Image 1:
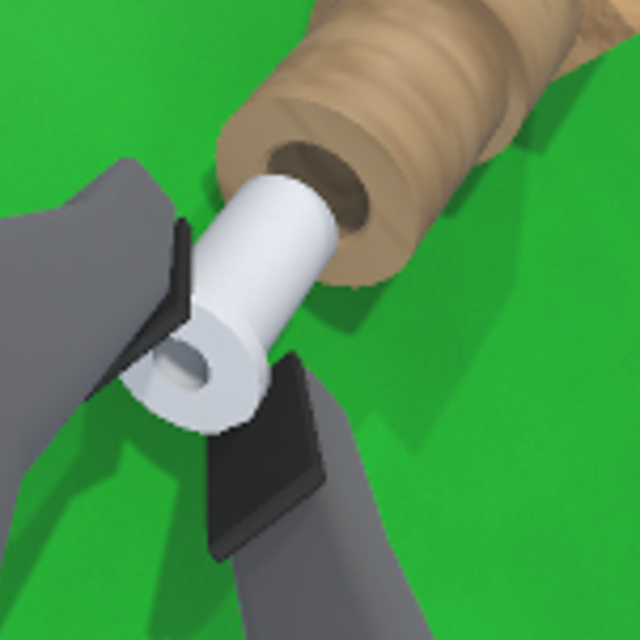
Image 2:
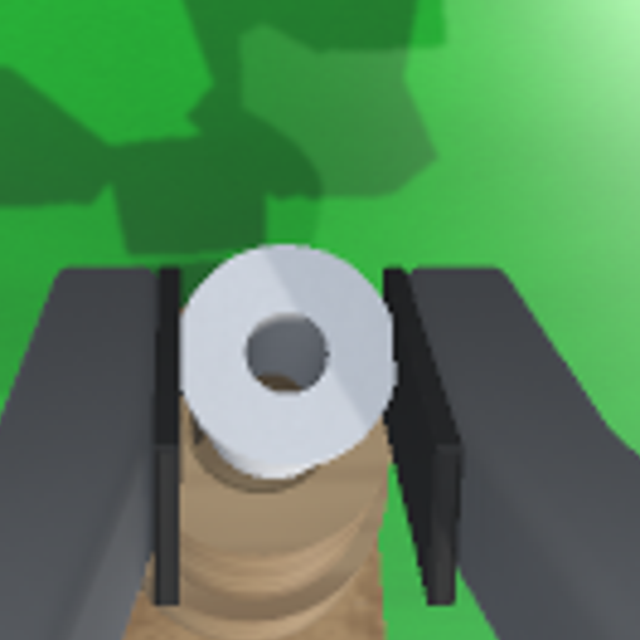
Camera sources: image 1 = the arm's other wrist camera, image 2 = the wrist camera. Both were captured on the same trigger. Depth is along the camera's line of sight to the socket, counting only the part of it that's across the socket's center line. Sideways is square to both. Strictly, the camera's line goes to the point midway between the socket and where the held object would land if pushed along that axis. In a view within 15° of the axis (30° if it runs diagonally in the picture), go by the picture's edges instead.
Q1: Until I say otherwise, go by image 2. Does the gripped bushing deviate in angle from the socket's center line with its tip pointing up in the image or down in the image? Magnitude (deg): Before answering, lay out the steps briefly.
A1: Tip at (272, 408)
20 mm back along its center line: (284, 361)
If it were straight, that would be at (285, 339)
The difference has a component of 21.7 px down in the image
At about 13.47 px/mm, that's 21.7 / 13.47 = 1.6 mm
Its tail end leans asin(1.6 / 20) = 5° that way, so its tip points up in the image
So: up, 5°
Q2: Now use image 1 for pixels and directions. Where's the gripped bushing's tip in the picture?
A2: (285, 223)
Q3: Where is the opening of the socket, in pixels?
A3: (313, 195)
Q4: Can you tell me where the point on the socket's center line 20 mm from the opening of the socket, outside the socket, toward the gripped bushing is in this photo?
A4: (219, 312)
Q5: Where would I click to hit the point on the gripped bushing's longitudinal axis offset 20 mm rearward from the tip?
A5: (196, 343)
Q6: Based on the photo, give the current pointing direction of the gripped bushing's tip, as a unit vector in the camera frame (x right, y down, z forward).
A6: [0.45, -0.49, 0.75]
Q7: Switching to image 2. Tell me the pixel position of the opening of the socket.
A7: (259, 416)
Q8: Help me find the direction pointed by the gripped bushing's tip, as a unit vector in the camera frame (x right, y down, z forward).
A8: [0.00, 0.28, 0.96]
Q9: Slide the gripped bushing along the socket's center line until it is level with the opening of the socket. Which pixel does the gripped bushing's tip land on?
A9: (269, 427)
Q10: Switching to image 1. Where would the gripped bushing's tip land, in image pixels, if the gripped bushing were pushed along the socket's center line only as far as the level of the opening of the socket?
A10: (314, 186)
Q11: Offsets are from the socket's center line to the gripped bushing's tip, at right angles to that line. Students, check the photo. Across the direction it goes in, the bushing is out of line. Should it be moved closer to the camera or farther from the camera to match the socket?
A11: Farther
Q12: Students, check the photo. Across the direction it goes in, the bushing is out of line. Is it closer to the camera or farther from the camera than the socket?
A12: Closer
